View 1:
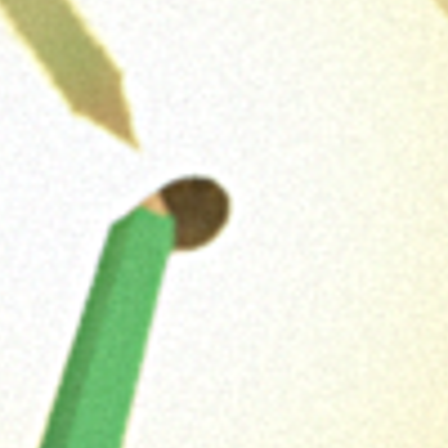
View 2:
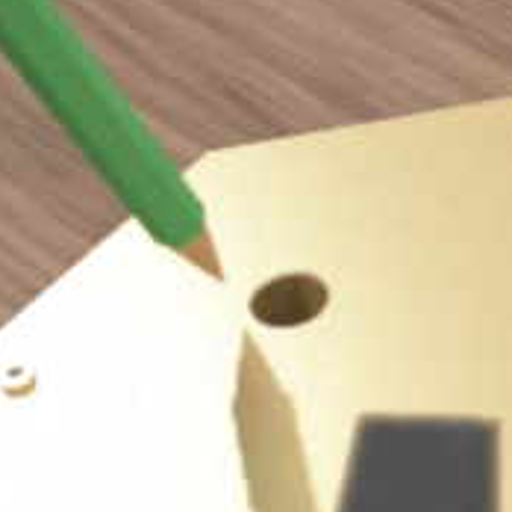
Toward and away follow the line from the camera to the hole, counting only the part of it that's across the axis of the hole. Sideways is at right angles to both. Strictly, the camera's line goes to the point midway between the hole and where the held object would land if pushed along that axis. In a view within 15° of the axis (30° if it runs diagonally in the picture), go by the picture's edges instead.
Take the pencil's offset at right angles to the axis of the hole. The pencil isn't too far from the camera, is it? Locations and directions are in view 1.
No, it isn't.
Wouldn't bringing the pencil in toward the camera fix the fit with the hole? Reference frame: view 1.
No
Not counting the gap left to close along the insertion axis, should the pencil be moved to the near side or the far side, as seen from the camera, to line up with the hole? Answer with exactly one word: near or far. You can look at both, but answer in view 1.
far
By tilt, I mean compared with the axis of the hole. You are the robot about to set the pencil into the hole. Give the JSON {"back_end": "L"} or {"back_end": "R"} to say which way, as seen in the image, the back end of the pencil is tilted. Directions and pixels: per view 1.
{"back_end": "L"}
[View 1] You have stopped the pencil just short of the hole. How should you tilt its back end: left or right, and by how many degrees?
Right, 13°
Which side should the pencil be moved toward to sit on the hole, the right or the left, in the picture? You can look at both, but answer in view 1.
right
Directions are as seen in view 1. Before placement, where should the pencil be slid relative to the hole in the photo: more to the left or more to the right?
It should be slid more to the right.
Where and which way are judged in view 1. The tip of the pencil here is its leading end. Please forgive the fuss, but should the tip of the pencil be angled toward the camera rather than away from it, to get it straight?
Yes
